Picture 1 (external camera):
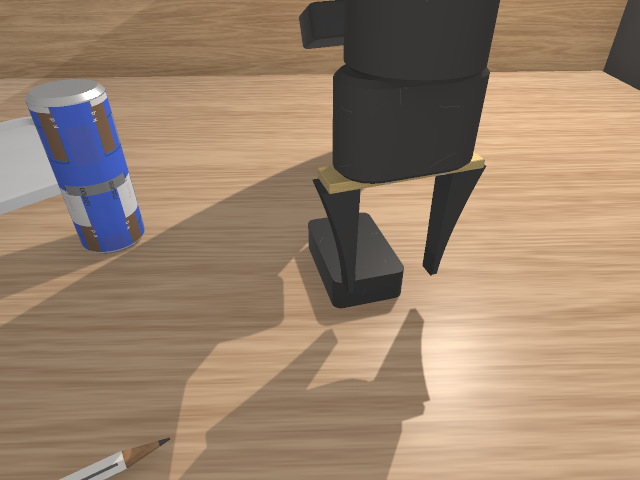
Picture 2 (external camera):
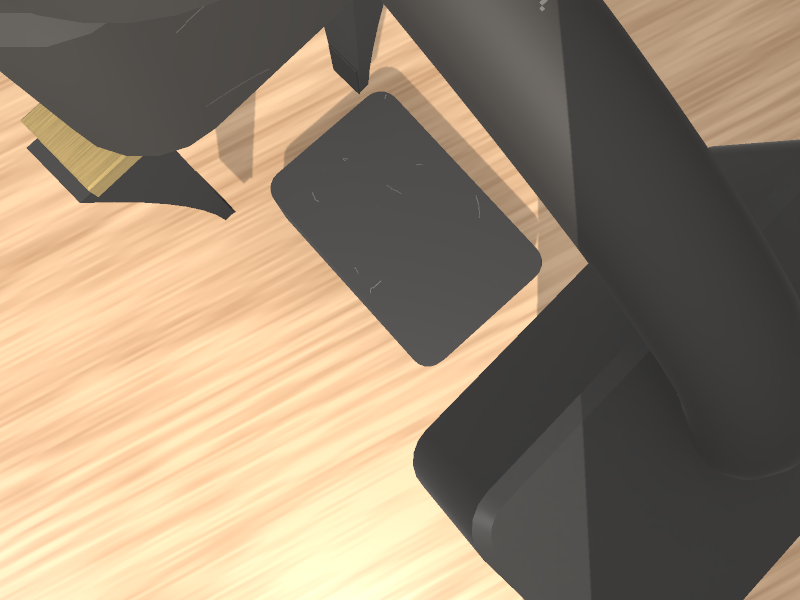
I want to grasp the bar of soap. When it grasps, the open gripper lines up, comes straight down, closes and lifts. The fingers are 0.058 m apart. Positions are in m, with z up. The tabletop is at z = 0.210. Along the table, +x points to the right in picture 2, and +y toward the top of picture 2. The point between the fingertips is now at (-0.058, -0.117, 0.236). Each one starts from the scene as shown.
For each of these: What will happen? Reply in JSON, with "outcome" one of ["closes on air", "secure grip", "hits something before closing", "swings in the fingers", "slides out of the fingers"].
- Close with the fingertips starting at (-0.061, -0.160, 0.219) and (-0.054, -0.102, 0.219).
{"outcome": "slides out of the fingers"}
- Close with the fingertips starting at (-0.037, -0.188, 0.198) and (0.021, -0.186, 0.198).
{"outcome": "hits something before closing"}
